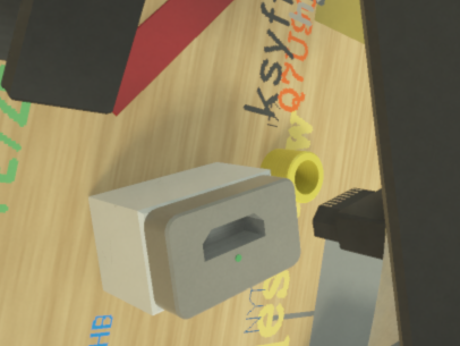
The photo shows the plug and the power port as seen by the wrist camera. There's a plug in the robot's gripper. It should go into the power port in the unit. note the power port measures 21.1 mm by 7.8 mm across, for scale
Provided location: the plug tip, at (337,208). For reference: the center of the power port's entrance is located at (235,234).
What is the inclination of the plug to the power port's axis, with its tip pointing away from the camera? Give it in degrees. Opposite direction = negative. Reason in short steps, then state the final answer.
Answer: Tip at (337,208)
10 mm back along its center line: (366,214)
If it were straight, that would be at (366,214)
The difference has a component of 0.0 px towards the camera
At about 2.36 px/mm, that's 0.0 / 2.36 = 0.0 mm
Its back end leans asin(0.0 / 10) = 0° that way
=> 0
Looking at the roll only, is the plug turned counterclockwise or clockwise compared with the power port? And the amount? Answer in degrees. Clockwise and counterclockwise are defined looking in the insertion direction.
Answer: counterclockwise, 4 degrees
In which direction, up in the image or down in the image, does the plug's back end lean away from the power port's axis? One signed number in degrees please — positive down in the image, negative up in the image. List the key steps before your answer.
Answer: Tip at (337,208)
10 mm back along its center line: (366,214)
If it were straight, that would be at (366,214)
The difference has a component of 0.0 px down in the image
At about 3.94 px/mm, that's 0.0 / 3.94 = 0.0 mm
Its back end leans asin(0.0 / 10) = 0° that way
=> 0
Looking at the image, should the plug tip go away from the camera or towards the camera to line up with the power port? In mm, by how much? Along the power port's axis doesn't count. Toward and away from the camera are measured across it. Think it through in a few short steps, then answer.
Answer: Tip at (337,208), power port at (235,234)
Gap along the axis ≈ 22.7 mm
Pushed straight in, it lands at (279,197)
Its miss has a component of 34.5 px away from the camera
Scale that way ≈ 2.62 px/mm
Offset = 34.5 / 2.62 = 13.2 mm
=> towards, 13.2 mm
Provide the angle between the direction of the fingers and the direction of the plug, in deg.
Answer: 50 degrees
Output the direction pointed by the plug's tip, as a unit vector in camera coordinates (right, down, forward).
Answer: [-0.75, -0.05, 0.65]
